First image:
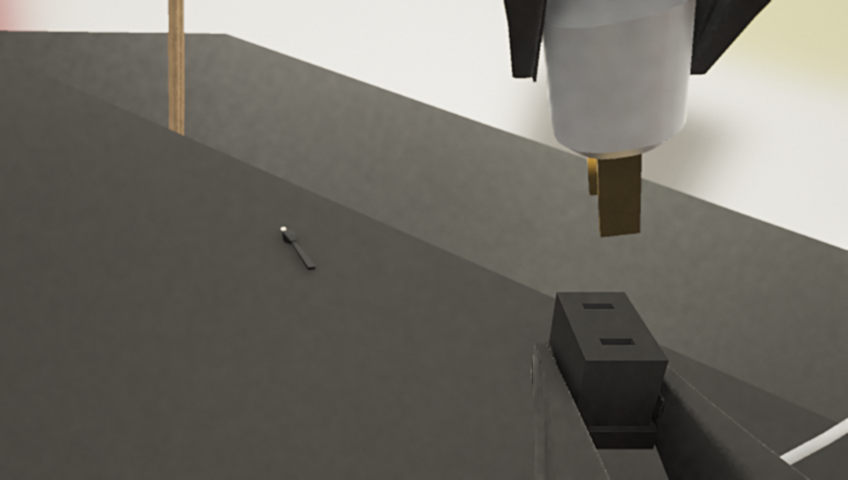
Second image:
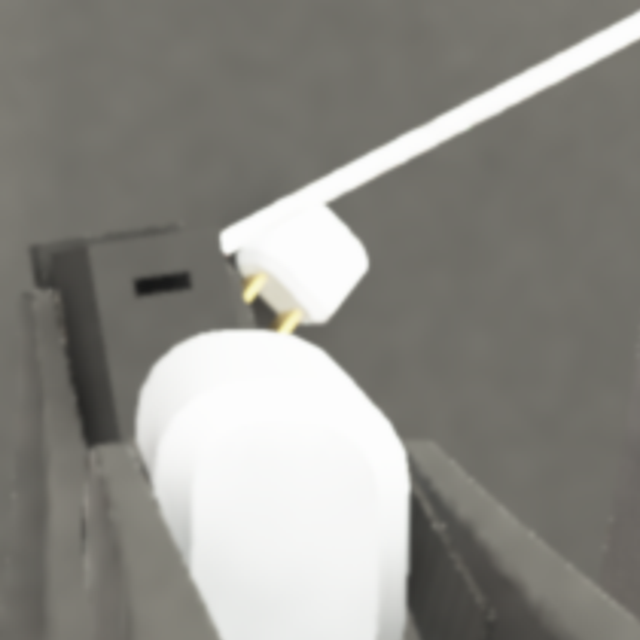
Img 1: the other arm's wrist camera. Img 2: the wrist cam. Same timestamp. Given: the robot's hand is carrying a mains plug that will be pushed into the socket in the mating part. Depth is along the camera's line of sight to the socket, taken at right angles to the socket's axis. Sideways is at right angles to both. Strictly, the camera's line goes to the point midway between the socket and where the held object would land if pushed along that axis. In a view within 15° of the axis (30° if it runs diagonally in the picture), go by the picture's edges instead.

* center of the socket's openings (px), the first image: [607, 323]
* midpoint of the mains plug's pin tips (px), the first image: [612, 212]
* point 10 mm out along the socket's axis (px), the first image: [615, 284]
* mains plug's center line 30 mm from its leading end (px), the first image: [609, 44]
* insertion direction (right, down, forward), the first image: [0.00, 0.88, 0.47]
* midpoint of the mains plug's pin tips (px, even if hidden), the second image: [216, 418]
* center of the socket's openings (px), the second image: [172, 336]
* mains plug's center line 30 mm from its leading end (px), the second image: [264, 516]
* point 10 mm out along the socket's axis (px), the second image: [200, 337]
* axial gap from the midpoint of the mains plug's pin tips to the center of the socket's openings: 29.9 mm
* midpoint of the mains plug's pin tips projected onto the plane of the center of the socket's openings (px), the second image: [128, 404]
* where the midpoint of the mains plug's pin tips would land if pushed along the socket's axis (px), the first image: [586, 343]

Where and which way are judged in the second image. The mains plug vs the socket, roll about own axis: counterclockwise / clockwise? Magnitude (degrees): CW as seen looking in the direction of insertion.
clockwise, 8 deg

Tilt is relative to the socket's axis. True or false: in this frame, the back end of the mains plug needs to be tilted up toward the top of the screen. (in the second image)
True

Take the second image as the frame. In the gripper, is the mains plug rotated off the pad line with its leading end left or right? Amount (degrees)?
right, 10 deg

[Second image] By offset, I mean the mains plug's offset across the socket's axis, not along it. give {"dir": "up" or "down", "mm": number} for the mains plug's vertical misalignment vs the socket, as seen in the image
{"dir": "down", "mm": 8.4}

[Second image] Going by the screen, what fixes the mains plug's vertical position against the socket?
Bring it higher

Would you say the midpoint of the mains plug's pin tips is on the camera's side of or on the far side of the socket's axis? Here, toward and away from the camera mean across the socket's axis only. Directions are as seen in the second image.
camera's side

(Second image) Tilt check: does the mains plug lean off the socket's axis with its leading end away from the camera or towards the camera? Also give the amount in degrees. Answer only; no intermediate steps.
away, 12 deg

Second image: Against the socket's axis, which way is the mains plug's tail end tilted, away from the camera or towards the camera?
towards

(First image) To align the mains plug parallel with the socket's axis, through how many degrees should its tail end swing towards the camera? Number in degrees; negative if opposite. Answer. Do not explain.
-15
